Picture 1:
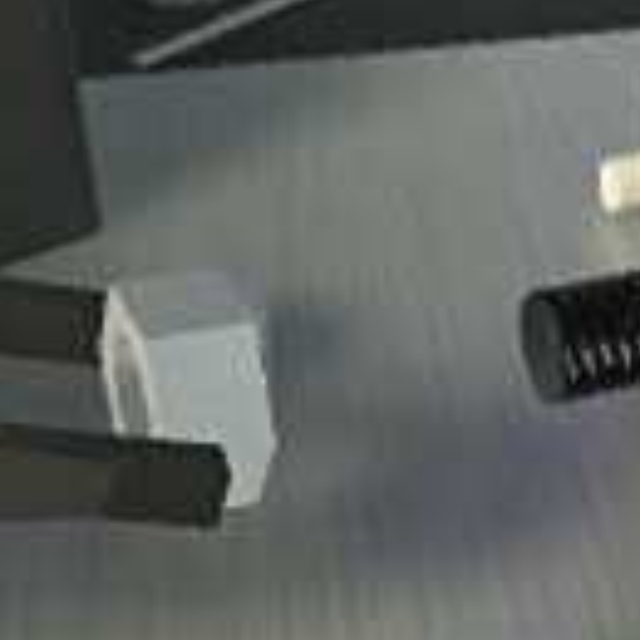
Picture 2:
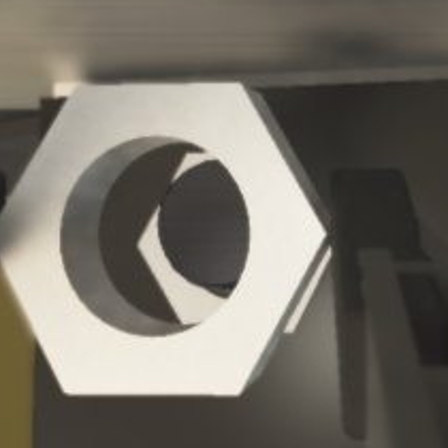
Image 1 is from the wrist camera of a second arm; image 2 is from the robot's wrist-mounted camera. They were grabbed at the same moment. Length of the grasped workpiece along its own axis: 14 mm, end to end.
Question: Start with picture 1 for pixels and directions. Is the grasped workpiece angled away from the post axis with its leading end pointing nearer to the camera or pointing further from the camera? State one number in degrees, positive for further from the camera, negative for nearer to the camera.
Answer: 7
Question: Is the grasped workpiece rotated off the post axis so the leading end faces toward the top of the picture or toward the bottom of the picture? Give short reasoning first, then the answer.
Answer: Leading end at (238, 385)
10 mm back along its center line: (160, 398)
If it were straight, that would be at (159, 401)
The difference has a component of 2.8 px toward the top of the picture
At about 8.17 px/mm, that's 2.8 / 8.17 = 0.3 mm
Its tail end leans asin(0.3 / 10) = 2° that way, so its leading end points toward the bottom of the picture
Answer: Down
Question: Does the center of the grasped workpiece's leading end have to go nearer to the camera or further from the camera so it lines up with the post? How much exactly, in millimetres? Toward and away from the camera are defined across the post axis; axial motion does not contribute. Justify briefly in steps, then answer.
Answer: Leading end at (238, 385), post at (538, 349)
Gap along the axis ≈ 39.8 mm
Pushed straight on, it lands at (537, 323)
Its miss has a component of 4.4 px nearer to the camera
Scale that way ≈ 2.29 px/mm
Offset = 4.4 / 2.29 = 1.9 mm
Answer: Further, 1.9 mm
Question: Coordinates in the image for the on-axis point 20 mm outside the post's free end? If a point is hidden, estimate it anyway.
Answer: (392, 380)
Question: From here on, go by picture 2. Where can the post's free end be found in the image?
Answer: (218, 222)
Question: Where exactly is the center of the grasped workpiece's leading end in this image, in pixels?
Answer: (184, 231)
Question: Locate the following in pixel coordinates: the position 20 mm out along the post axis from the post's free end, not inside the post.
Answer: (203, 207)
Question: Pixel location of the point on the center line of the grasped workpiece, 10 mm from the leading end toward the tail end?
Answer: (162, 233)
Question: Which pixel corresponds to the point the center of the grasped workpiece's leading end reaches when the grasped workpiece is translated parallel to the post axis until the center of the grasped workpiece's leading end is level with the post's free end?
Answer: (219, 255)
